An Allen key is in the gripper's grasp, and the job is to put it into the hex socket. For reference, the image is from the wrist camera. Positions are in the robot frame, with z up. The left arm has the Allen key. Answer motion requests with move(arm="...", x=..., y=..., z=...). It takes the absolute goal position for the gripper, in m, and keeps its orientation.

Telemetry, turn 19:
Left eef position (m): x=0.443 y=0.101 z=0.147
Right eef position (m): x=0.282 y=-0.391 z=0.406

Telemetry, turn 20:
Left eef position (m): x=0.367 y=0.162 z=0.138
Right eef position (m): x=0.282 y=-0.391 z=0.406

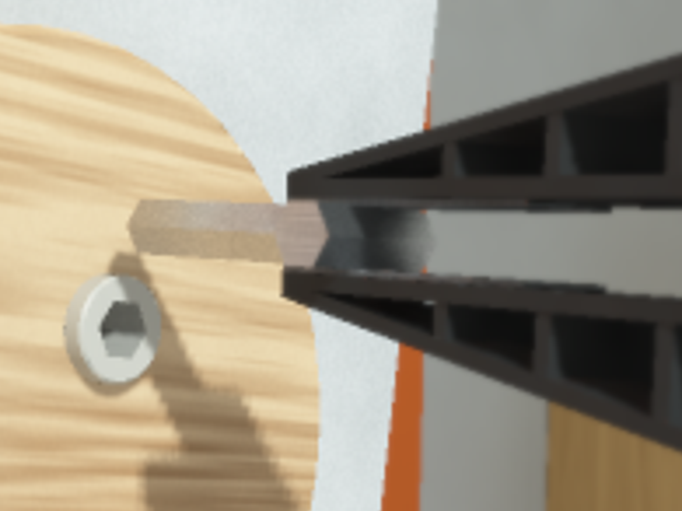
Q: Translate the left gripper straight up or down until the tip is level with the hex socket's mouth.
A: move(arm="left", x=0.367, y=0.162, z=0.132)
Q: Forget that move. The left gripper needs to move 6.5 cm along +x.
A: move(arm="left", x=0.432, y=0.162, z=0.138)
